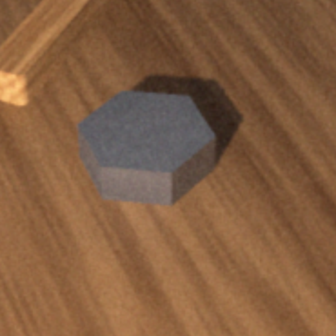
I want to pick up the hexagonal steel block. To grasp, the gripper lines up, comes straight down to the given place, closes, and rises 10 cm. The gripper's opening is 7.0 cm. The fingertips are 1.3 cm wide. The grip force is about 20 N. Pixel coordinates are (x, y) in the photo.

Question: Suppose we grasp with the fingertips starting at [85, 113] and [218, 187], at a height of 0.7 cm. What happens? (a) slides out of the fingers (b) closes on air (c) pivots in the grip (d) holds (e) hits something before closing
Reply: d
